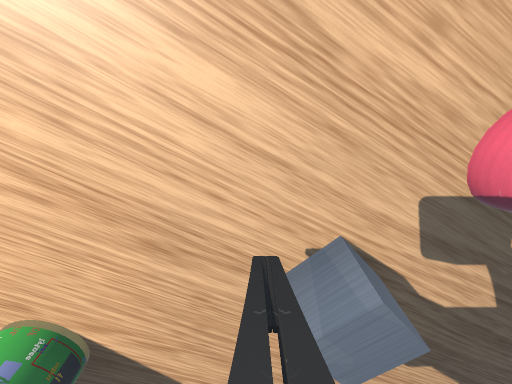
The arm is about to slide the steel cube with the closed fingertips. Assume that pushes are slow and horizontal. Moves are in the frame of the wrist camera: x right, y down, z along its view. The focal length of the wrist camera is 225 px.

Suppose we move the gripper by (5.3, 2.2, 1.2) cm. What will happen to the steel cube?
It slides, and turns clockwise by about 25° (seen from above).

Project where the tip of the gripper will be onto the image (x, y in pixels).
(368, 294)

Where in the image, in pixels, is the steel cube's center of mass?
(344, 308)

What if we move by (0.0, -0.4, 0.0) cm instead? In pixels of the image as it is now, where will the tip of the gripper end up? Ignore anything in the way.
(265, 250)

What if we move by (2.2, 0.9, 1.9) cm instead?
(303, 265)

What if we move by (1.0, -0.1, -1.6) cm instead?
(292, 268)

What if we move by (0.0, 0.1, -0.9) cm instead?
(266, 267)

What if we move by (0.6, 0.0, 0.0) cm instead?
(277, 258)
